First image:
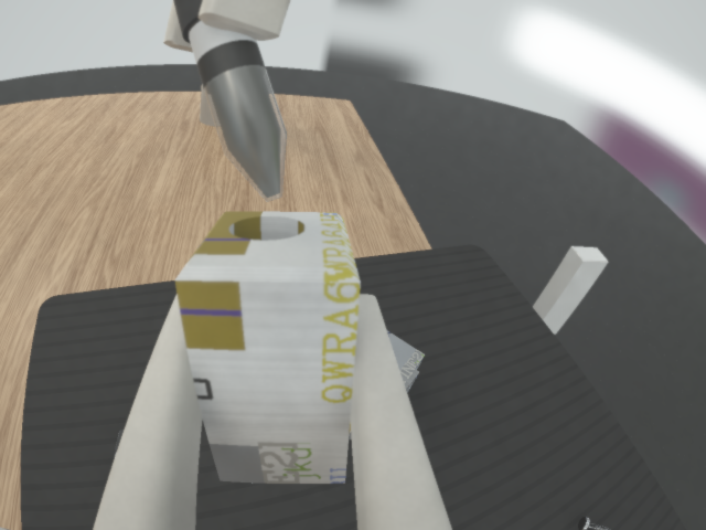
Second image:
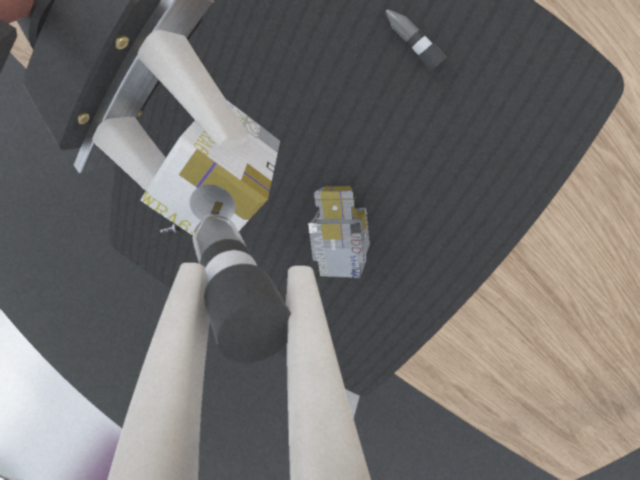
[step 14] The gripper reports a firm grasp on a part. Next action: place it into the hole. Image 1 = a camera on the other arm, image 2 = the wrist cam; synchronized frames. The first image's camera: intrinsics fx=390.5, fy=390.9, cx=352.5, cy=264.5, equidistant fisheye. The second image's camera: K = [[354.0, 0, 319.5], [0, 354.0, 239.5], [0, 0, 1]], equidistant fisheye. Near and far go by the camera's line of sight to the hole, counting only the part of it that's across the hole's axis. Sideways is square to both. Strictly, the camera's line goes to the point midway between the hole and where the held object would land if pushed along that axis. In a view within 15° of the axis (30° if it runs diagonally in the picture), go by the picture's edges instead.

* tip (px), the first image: [274, 199]
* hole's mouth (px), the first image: [267, 227]
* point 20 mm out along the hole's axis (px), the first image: [267, 119]
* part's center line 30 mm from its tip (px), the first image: [228, 57]
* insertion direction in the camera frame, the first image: [-0.06, 0.92, 0.40]
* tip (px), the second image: [208, 219]
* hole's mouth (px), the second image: [212, 205]
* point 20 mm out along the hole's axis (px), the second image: [195, 245]
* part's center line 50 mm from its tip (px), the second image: [256, 333]
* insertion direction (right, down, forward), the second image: [-0.02, -0.60, 0.80]
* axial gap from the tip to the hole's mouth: 5.1 mm
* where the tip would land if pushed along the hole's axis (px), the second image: [212, 210]
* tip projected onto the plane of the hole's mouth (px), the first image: [274, 225]

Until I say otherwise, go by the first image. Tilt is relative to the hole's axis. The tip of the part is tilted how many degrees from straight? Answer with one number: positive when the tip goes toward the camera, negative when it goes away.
+16.5°

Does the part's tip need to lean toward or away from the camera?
It needs to lean away from the camera.

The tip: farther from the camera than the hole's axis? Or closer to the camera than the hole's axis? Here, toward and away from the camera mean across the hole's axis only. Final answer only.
farther

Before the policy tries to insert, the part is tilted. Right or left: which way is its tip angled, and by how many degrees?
Right, 18.8 degrees

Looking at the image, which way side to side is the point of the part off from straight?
Right

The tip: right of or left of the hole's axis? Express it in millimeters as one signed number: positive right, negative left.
1.4
